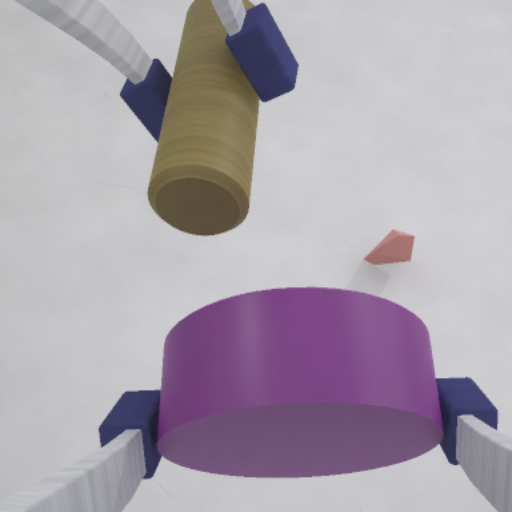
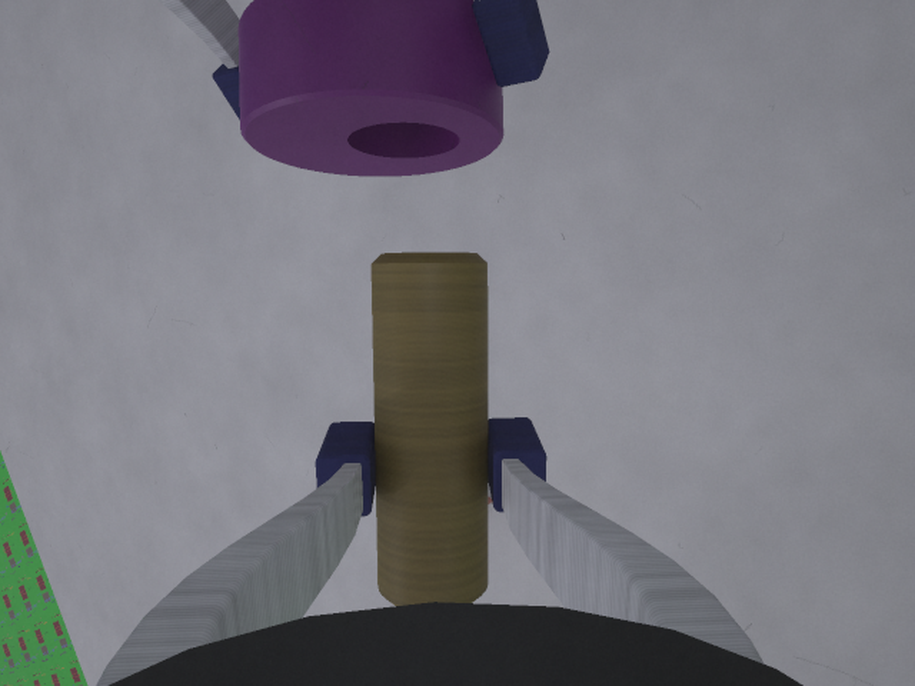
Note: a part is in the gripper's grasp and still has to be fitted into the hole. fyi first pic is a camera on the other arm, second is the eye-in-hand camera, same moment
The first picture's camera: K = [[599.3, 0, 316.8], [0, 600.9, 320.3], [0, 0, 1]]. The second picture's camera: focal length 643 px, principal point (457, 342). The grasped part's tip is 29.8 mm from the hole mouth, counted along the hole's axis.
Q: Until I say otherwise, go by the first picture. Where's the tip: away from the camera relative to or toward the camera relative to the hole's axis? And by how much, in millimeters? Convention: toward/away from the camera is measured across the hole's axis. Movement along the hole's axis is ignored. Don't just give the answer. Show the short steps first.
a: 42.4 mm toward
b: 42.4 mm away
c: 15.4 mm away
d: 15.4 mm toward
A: The first picture: tip at (197, 208), hole at (269, 353)
The second picture: tip at (429, 253), hole at (404, 141)
Let g be the gap along the axis, d the offset away from the first picture's camera, and s the offset to the right in the first picture
s ≈ -17.2 mm
In the first picture it looks 33.9 mm out along the axis: 0.92 g - 0.39 d - 0.03 s = 33.9
In the second picture it looks 21.5 mm out along the axis: 0.95 g + 0.24 d + 0.18 s = 21.5
Solving: g = 29.8 mm, d = -15.4 mm
Answer: d
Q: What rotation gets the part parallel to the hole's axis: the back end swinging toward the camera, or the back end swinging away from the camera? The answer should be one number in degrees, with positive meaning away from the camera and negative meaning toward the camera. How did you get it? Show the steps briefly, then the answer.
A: Tip at (197, 208)
50 mm back along its center line: (219, 72)
If it were straight, that would be at (205, 56)
The difference has a component of 13.4 px away from the camera
At about 3.03 px/mm, that's 13.4 / 3.03 = 4.4 mm
Its back end leans asin(4.4 / 50) = 5° that way, so its tip points toward the camera
Answer: -5
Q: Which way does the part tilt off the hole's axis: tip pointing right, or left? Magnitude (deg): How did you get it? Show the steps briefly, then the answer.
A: Tip at (197, 208)
50 mm back along its center line: (219, 72)
If it were straight, that would be at (205, 56)
The difference has a component of 13.8 px right
At about 3.73 px/mm, that's 13.8 / 3.73 = 3.7 mm
Its back end leans asin(3.7 / 50) = 4° that way, so its tip points left
Answer: left, 4°
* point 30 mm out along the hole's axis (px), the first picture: (268, 246)
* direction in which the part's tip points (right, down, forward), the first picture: [-0.01, 0.85, -0.53]
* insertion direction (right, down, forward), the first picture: [0.05, 0.90, -0.44]
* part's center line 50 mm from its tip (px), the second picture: (432, 493)
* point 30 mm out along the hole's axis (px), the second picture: (406, 268)
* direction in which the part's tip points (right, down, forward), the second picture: [-0.01, -0.99, -0.11]
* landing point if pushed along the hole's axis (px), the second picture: (426, 106)
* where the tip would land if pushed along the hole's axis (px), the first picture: (192, 324)
